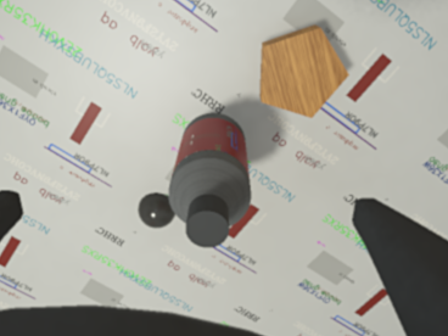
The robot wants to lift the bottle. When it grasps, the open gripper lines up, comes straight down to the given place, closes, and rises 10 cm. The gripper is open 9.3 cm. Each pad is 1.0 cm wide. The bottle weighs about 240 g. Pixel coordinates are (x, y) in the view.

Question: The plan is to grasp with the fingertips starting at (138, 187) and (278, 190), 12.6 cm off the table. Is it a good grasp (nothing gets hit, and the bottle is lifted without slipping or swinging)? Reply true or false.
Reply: false
